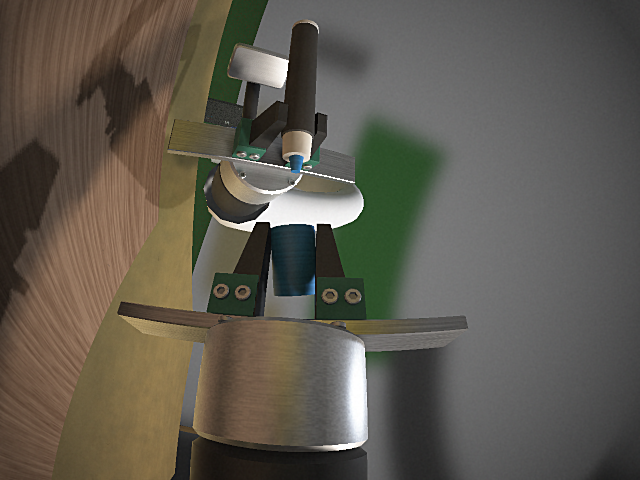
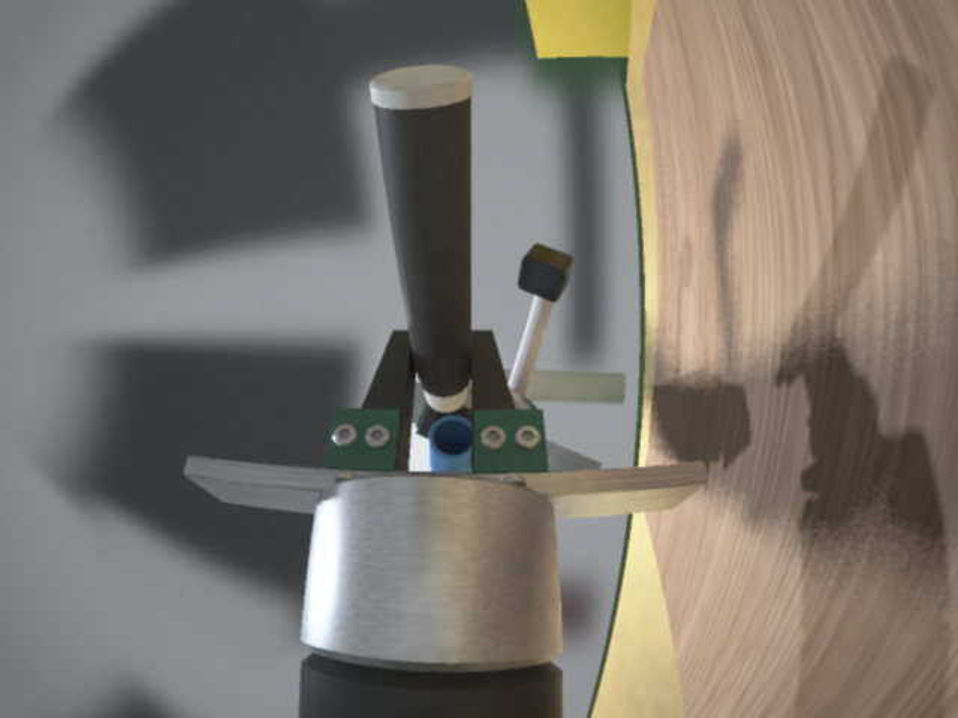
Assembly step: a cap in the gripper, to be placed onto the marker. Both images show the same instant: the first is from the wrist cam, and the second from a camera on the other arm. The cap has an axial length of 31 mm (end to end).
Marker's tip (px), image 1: (295, 171)
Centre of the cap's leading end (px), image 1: (292, 227)
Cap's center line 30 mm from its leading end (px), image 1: (295, 292)
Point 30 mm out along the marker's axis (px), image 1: (292, 232)
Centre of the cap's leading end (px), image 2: (453, 437)
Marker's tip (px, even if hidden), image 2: (447, 405)
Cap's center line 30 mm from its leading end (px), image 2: (450, 462)
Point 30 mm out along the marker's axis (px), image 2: (451, 442)
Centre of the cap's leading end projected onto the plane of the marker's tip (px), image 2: (450, 402)
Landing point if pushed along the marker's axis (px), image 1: (295, 170)
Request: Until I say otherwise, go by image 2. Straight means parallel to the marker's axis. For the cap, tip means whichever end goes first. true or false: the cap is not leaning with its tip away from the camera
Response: true
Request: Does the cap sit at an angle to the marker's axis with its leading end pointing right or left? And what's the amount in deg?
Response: Right, 4 degrees
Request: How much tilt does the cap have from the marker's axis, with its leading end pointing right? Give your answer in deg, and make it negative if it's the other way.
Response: 4
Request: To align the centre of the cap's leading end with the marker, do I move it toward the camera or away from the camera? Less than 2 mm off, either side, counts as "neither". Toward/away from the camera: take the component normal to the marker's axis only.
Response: neither
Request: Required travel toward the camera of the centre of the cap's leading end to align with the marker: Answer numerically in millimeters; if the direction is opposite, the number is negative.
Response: 1.5
